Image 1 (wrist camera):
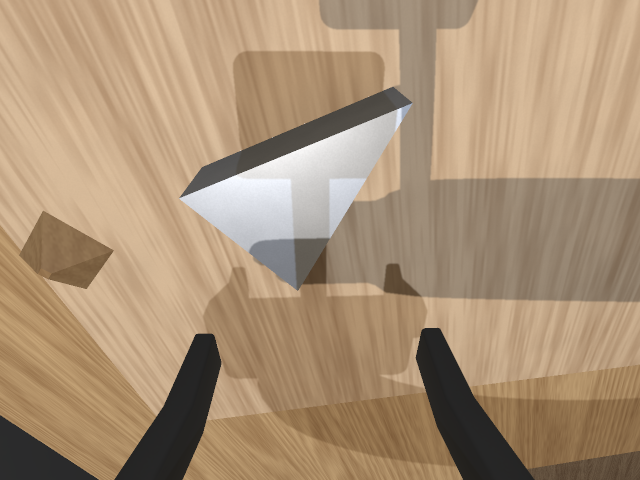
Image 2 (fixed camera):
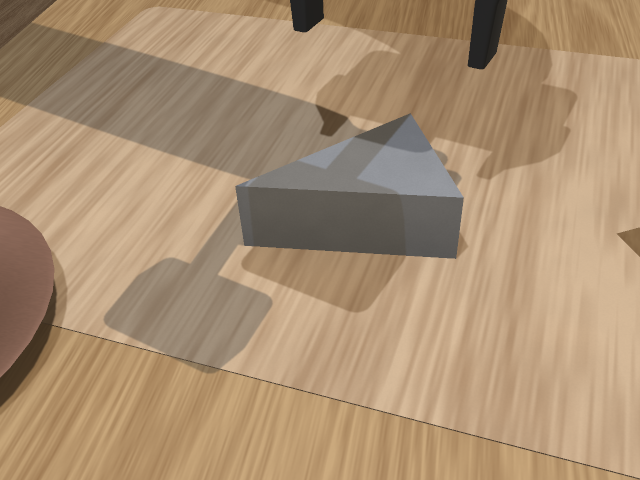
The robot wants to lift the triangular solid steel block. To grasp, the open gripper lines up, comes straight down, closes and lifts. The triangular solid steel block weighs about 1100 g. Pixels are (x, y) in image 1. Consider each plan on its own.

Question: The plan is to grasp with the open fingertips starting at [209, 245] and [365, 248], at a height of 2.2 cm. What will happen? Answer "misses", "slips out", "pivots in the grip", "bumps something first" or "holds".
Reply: slips out

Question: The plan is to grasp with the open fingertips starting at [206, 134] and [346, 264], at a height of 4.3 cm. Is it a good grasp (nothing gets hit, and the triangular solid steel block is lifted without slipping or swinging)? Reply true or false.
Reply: false
